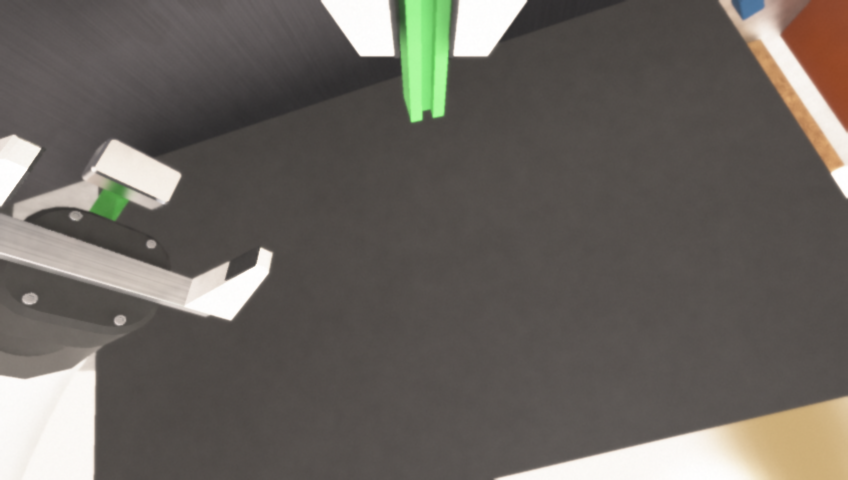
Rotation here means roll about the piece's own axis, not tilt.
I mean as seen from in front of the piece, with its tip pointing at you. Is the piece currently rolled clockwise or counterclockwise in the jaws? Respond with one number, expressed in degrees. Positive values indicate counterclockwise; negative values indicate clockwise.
-14
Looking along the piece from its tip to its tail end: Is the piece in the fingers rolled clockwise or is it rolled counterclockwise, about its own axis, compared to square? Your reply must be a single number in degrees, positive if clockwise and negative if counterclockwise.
14
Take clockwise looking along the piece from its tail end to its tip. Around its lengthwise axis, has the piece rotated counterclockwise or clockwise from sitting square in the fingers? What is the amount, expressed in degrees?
counterclockwise, 14 degrees
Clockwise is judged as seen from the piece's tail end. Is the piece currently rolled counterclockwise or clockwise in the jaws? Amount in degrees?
counterclockwise, 14 degrees
